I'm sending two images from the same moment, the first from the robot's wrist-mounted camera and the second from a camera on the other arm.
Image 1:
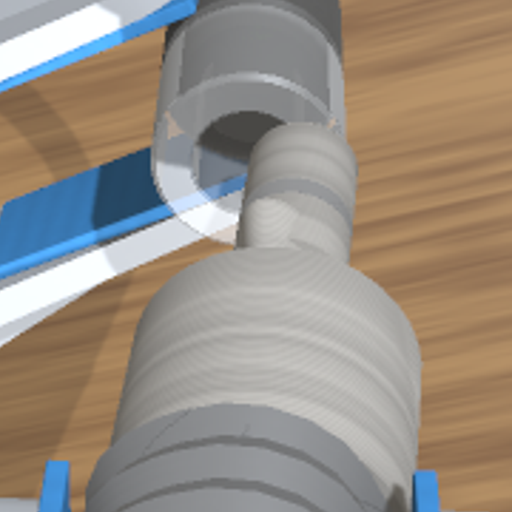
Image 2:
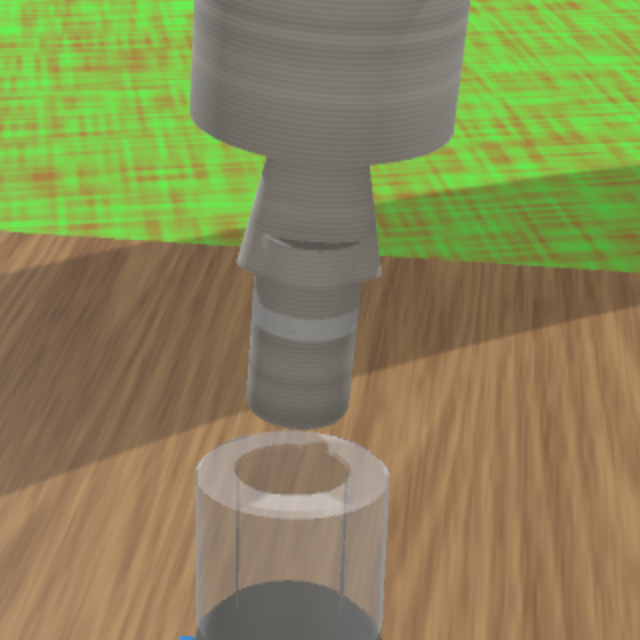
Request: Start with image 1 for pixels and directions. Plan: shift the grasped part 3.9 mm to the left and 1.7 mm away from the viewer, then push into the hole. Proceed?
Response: No. Swing the grasped part's back end 4.3° to the right and 5.5° toward the viewer, pivoting on its tip. Then make that move, and push it straight in.
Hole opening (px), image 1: (248, 164)
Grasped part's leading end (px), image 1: (303, 165)
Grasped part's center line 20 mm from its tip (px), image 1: (279, 341)
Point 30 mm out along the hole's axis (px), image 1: (238, 399)
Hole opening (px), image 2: (292, 468)
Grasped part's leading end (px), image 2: (297, 404)
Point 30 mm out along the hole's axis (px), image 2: (302, 53)
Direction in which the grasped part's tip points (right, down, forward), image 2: [-0.07, 0.88, 0.48]
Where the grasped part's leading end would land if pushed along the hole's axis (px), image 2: (296, 444)
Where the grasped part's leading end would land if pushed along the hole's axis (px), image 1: (303, 144)

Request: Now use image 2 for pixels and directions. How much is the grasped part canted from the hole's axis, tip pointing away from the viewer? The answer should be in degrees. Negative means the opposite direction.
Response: 6.3

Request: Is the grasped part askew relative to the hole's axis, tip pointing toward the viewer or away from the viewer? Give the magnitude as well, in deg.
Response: 6.3° away
